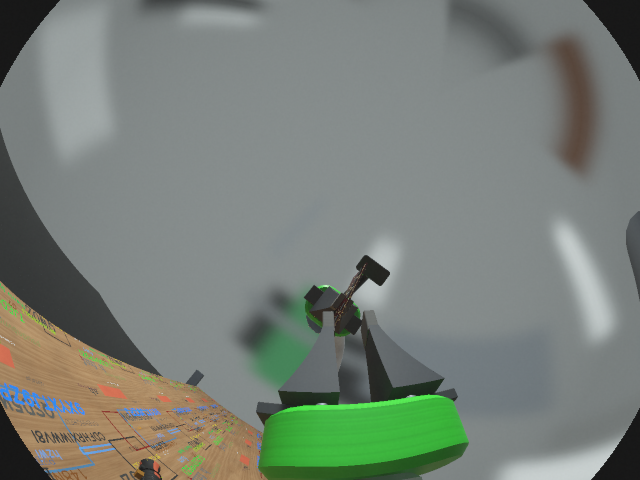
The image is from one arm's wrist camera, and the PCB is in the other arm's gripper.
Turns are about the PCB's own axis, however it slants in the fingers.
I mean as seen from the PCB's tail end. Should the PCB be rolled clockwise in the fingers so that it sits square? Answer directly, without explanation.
No
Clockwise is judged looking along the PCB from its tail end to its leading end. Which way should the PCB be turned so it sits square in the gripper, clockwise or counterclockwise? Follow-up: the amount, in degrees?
9 degrees counterclockwise
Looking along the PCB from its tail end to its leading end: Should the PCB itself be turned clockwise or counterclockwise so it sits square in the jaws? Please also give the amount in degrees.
9 degrees counterclockwise
